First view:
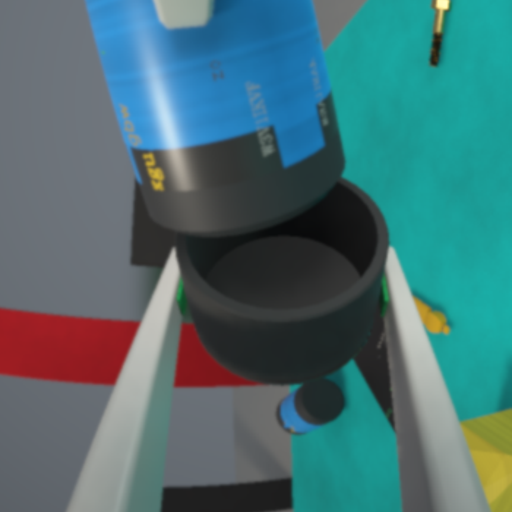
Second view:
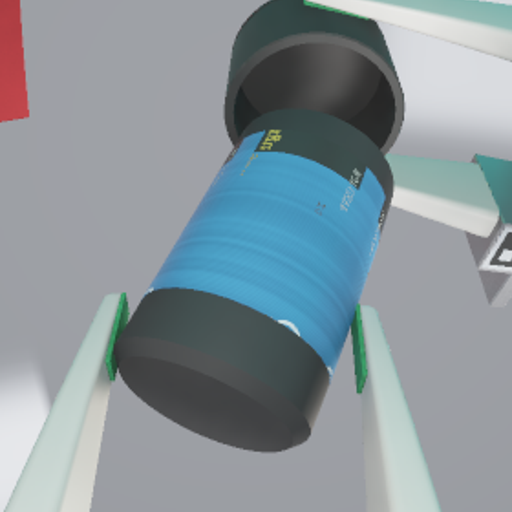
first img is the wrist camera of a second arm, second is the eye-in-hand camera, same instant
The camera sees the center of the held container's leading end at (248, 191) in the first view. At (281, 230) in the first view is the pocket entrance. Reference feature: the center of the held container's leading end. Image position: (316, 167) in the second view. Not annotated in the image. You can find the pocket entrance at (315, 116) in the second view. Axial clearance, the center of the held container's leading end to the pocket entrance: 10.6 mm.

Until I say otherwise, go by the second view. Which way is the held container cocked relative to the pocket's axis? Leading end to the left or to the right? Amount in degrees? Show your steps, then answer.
Leading end at (316, 167)
50 mm back along its center line: (215, 383)
If it were straight, that would be at (332, 379)
The difference has a component of 120.7 px to the left
At about 6.77 px/mm, that's 120.7 / 6.77 = 17.8 mm
Its back end leans asin(17.8 / 50) = 21° that way, so its leading end points to the right
Answer: 21 degrees right
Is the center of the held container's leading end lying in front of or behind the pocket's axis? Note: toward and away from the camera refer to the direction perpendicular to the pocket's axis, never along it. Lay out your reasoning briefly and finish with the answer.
The second view: leading end at (316, 167), pocket at (315, 116)
The first view: leading end at (248, 191), pocket at (281, 230)
Let g be the gap along the axis, d the offset away from the second view's camera, and s the offset to the right in the second view
s ≈ -0.6 mm
In the second view it looks 10.2 mm out along the axis: 0.54 g + 0.84 d = 10.2
In the first view it looks 6.4 mm out along the axis: 0.69 g - 0.23 d - 0.69 s = 6.4
Solving: g = 10.5 mm, d = 5.4 mm
Answer: Behind
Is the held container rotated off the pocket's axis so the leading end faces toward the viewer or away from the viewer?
Toward
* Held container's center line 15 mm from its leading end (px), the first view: (224, 103)
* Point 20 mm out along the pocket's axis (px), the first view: (279, 139)
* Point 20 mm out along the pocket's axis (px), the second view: (320, 174)
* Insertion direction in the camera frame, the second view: [0.03, -0.55, 0.83]
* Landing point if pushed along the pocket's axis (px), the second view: (314, 137)
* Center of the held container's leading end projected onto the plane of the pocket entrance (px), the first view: (251, 235)
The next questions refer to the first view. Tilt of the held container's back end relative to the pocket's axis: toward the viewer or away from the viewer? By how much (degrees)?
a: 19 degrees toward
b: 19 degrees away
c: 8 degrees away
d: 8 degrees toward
b
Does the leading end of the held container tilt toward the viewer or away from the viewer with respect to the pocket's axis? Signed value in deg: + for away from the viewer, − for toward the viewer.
-19
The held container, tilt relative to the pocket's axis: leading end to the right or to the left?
Right
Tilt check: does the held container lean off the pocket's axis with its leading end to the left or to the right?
Right
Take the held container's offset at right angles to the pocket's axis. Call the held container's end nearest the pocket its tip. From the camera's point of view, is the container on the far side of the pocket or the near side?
The near side
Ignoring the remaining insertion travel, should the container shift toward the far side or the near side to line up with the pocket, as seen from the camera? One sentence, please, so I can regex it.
It should shift toward the far side.
